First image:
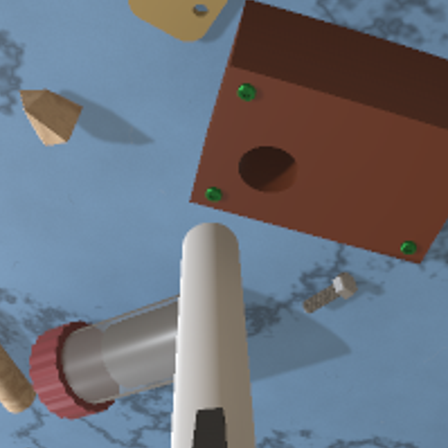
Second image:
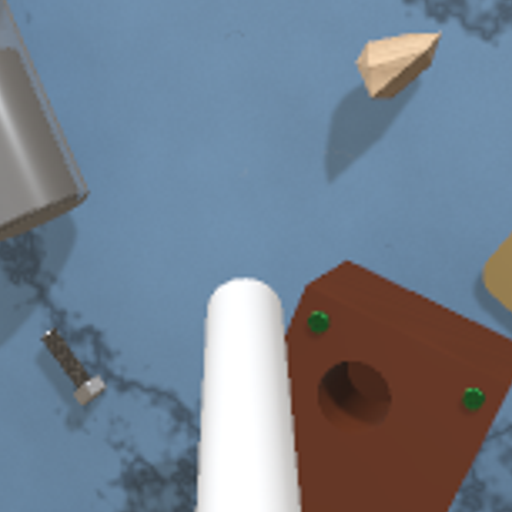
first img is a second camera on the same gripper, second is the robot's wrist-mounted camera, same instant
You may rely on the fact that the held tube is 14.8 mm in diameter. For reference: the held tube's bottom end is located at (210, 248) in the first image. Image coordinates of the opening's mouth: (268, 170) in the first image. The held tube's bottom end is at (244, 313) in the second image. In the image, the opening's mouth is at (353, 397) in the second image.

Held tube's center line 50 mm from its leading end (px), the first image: (211, 347)
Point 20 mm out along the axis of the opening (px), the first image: (259, 226)
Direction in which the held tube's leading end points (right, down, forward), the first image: [-0.02, -0.35, 0.93]
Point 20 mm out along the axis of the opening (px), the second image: (326, 427)
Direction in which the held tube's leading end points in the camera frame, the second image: [-0.02, -0.35, 0.93]
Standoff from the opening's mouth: 6.7 mm
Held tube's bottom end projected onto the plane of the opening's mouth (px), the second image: (256, 306)
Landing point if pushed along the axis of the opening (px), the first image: (214, 230)
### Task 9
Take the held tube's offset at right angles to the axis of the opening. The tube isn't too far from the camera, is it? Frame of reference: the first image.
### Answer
Yes, it is.
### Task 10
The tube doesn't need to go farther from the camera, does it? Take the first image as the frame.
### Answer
No, it doesn't.
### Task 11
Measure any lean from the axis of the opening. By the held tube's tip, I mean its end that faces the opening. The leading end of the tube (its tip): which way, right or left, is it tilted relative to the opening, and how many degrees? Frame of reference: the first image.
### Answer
Left, 6°
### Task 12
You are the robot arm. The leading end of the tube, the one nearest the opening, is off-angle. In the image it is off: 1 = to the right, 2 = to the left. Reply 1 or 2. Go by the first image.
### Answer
2
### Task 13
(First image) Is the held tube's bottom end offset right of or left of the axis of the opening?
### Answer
Left
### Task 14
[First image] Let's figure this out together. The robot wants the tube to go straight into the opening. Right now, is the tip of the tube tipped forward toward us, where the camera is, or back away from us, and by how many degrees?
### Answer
Back away from us, 23 degrees.
